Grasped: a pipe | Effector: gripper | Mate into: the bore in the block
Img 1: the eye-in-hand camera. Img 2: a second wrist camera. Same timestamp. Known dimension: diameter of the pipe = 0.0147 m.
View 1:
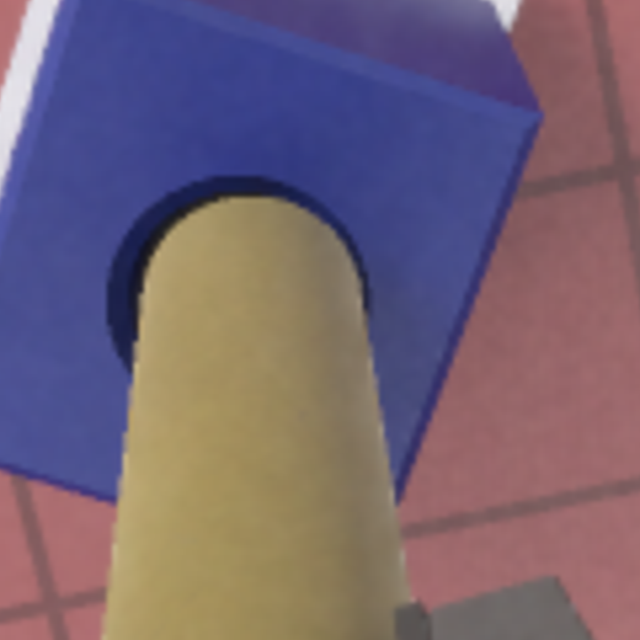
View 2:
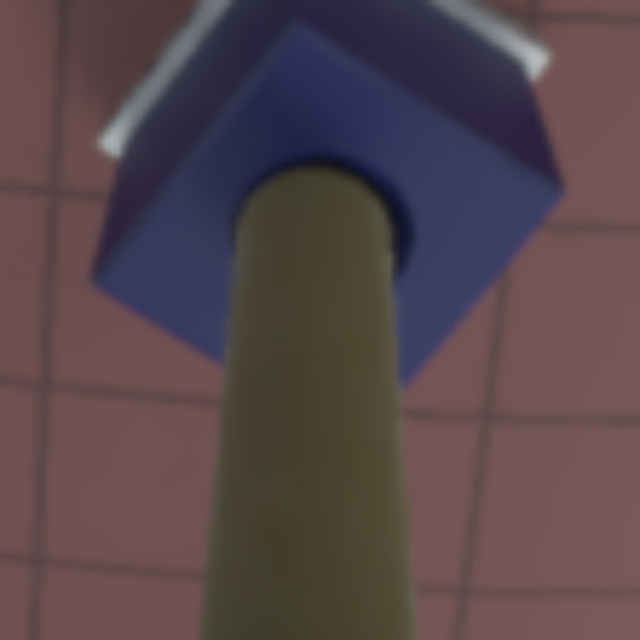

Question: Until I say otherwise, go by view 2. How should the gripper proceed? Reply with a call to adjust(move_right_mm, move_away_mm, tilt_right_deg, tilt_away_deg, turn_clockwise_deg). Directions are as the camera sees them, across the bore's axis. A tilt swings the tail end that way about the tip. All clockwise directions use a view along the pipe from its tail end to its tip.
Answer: adjust(0.9, 0.1, 0, -2, 0)
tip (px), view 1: (251, 302)
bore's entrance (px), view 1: (238, 303)
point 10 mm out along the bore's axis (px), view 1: (238, 349)
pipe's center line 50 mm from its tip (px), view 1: (257, 556)
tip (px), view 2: (313, 236)
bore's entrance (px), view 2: (322, 235)
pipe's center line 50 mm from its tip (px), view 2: (309, 516)
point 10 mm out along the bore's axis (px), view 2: (323, 277)
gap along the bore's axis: 0.4 mm
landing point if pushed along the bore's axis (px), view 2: (313, 234)
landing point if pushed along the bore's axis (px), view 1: (251, 301)
